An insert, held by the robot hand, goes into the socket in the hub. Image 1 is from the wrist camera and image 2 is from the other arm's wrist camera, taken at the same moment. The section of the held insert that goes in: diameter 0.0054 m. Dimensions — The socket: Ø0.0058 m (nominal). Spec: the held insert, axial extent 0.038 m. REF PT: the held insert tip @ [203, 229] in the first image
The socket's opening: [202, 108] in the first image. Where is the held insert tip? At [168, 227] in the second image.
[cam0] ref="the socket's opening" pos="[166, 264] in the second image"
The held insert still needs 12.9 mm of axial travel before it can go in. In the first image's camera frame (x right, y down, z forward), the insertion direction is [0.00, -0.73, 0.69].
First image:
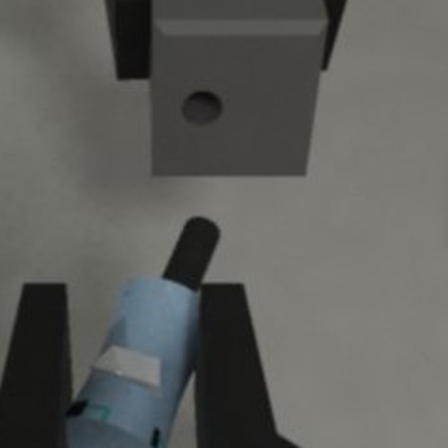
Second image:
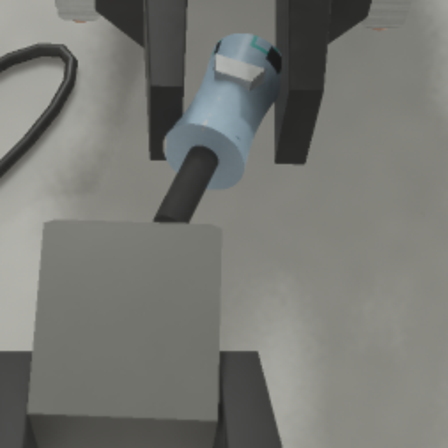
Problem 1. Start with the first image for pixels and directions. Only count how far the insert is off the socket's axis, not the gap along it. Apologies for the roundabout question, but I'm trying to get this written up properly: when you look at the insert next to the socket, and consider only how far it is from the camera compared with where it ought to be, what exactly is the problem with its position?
It's too far from the camera
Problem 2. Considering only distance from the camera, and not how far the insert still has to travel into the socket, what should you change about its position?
Move it closer to the camera
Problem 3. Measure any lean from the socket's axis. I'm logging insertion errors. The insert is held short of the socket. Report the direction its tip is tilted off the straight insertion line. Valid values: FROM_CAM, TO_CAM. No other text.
TO_CAM
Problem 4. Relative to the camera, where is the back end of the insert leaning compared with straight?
Away from the camera
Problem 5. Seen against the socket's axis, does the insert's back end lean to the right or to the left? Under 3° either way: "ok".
Left
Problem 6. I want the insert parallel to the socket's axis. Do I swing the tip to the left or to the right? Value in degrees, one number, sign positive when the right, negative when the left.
-21
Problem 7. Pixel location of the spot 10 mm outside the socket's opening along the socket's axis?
[205, 150]
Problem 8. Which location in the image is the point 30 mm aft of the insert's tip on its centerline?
[130, 398]
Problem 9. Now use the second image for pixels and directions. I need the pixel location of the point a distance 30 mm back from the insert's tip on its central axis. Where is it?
[232, 100]
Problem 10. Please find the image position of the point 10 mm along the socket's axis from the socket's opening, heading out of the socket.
[169, 204]
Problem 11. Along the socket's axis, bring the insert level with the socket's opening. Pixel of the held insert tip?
[165, 300]
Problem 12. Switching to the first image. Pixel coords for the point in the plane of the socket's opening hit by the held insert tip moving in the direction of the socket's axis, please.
[199, 174]
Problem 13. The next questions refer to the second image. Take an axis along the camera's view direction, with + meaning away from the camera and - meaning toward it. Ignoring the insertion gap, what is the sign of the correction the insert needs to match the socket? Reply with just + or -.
-
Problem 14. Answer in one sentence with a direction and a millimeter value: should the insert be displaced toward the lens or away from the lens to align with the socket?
It should be displaced 11.4 mm toward the lens.
